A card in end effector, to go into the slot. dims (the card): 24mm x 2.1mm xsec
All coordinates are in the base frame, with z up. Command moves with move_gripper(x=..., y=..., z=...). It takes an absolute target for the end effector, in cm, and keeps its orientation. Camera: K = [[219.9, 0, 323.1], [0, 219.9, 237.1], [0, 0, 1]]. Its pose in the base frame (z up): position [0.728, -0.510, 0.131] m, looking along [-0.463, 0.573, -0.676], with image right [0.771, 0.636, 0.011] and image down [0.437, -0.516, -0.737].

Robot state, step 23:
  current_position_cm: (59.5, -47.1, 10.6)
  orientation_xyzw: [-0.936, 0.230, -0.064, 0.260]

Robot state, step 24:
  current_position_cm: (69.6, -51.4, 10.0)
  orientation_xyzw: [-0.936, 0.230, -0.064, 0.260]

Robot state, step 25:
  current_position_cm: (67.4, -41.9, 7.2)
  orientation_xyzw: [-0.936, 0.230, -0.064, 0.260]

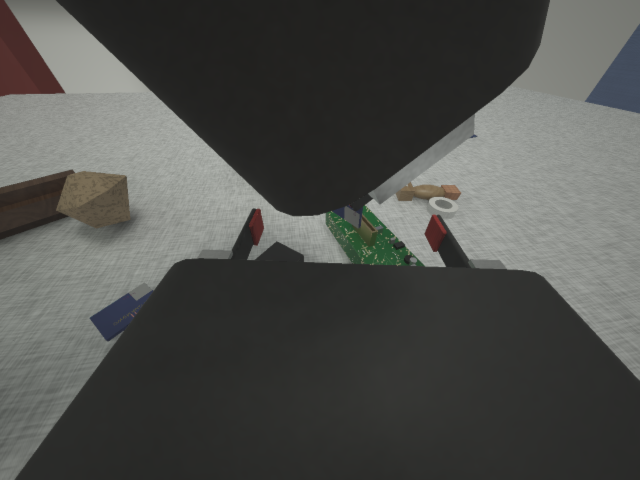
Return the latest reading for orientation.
[-0.936, 0.230, -0.064, 0.260]
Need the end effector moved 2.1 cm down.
move_gripper(x=67.4, y=-41.9, z=5.1)
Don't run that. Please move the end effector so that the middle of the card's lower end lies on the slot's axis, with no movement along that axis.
move_gripper(x=67.3, y=-38.8, z=7.2)
